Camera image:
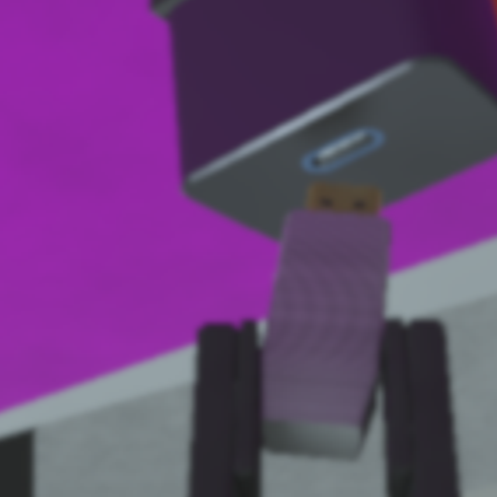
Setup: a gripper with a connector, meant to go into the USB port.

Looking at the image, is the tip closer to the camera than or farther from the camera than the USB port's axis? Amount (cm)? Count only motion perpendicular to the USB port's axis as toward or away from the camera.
farther, 0.1 cm
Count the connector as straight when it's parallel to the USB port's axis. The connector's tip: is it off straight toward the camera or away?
Away, by 18°.
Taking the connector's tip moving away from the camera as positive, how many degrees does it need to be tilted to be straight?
-18°
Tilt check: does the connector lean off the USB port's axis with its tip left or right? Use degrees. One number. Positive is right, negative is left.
+12
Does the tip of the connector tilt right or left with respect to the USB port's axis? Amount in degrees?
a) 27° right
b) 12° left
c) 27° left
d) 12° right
d
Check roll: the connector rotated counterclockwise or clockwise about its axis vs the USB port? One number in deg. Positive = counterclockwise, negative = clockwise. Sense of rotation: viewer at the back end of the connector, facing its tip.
-36
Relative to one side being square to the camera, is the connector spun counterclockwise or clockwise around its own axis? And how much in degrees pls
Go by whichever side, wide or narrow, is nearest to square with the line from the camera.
counterclockwise, 5°
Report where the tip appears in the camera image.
(345, 190)
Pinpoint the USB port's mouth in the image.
(342, 150)
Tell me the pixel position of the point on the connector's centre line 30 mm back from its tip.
(314, 415)
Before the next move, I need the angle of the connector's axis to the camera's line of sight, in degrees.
44°
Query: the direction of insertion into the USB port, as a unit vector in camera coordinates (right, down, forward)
[-0.14, -0.86, 0.49]
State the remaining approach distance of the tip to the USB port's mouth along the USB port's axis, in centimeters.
0.5 cm
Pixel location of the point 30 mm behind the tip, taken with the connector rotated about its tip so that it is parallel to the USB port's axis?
(389, 452)
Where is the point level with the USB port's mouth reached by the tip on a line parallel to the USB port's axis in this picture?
(340, 156)
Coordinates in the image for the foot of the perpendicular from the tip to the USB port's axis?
(348, 185)
